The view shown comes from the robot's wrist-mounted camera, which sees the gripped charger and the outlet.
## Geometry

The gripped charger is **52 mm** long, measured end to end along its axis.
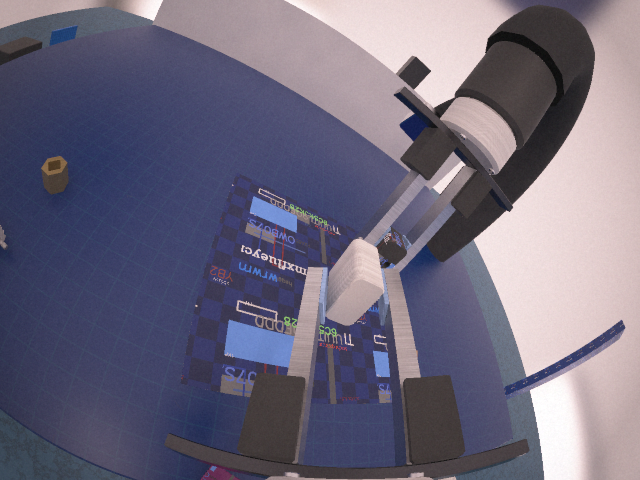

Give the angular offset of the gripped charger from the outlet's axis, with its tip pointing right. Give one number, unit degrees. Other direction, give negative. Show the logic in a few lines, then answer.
Tip at (352, 249)
50 mm back along its center line: (353, 302)
If it were straight, that would be at (353, 302)
The difference has a component of 0.3 px right
At about 1.89 px/mm, that's 0.3 / 1.89 = 0.2 mm
Its rear end leans asin(0.2 / 50) = 0° that way
Answer: 0

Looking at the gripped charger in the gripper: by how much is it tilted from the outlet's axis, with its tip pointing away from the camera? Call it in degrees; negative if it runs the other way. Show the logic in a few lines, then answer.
Tip at (352, 249)
50 mm back along its center line: (353, 302)
If it were straight, that would be at (353, 302)
The difference has a component of 0.6 px away from the camera
At about 1.33 px/mm, that's 0.6 / 1.33 = 0.5 mm
Its rear end leans asin(0.5 / 50) = 1° that way, so its tip points towards the camera
Answer: -1

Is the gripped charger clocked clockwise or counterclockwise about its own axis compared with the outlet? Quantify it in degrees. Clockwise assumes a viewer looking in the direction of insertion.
counterclockwise, 8°

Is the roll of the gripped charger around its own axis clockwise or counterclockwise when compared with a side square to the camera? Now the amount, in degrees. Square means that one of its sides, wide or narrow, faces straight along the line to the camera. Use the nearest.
clockwise, 34°

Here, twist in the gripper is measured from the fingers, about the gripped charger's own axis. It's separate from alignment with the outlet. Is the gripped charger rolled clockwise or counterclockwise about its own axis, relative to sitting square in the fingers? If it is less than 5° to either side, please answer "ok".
clockwise

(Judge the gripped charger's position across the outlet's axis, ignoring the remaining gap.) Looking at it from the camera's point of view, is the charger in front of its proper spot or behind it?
front

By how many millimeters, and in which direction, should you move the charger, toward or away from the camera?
25.0 mm away from the camera

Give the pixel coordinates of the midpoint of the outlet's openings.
(377, 272)

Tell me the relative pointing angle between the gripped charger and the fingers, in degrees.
0°

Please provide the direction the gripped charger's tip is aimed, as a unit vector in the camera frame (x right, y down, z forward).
[0.09, -0.53, 0.84]

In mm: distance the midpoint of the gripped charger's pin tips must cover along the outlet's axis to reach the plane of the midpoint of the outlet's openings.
3.4 mm

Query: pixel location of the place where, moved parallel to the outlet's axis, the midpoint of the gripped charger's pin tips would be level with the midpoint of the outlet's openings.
(352, 246)
